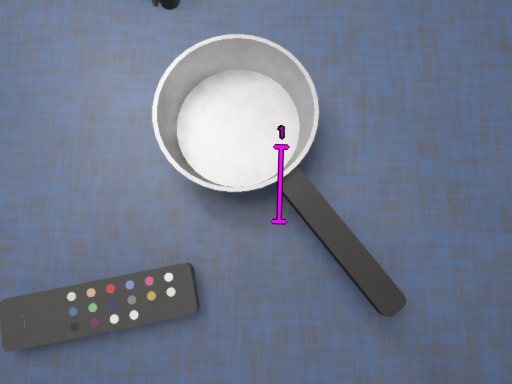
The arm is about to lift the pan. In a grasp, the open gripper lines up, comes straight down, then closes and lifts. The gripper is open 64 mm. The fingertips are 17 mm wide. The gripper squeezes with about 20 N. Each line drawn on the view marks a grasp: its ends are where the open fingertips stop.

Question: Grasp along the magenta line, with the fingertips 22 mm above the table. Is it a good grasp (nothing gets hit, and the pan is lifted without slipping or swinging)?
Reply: No
